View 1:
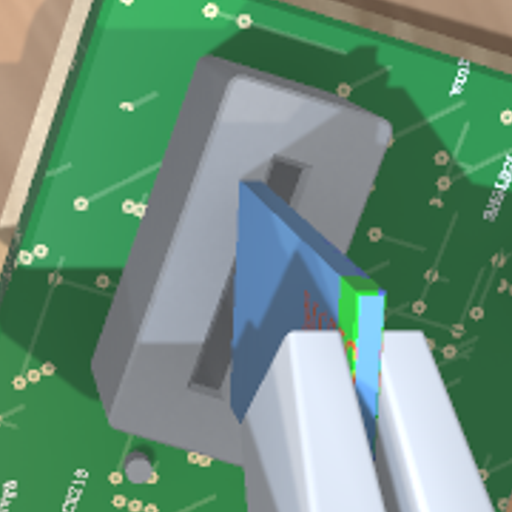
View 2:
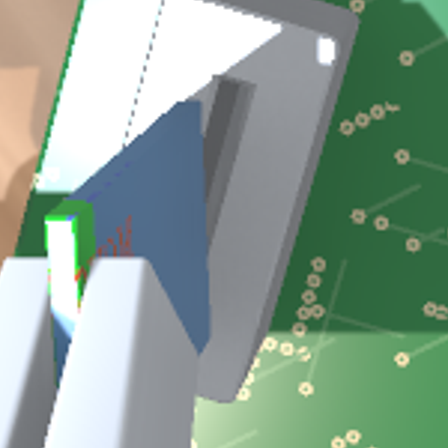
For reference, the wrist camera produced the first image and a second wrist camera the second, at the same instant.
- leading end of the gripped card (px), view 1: (244,294)
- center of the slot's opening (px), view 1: (248,279)
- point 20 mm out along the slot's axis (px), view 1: (314,360)
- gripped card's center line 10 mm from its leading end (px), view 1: (273,332)
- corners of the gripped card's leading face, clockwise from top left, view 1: (238,179), (259,179), (249,405), (229,405)
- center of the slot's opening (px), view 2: (199,203)
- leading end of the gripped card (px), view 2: (195,219)
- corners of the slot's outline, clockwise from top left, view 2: (218,79), (248,88), (181,323), (152,314)
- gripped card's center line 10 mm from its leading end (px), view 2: (164,259)
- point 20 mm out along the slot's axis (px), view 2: (131,289)
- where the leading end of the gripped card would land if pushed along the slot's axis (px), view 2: (196,218)
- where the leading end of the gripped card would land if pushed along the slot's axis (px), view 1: (243,293)
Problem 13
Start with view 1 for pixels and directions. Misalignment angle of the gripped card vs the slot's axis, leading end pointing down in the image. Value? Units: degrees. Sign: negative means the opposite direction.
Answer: 0
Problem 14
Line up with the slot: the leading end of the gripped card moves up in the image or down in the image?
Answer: up
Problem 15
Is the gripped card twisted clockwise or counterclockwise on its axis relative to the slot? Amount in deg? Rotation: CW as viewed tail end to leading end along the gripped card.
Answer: counterclockwise, 17°
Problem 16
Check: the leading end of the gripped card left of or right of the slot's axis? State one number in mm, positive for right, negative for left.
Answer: -0.4
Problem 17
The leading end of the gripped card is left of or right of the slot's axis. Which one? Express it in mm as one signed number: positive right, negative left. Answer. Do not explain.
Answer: -0.4
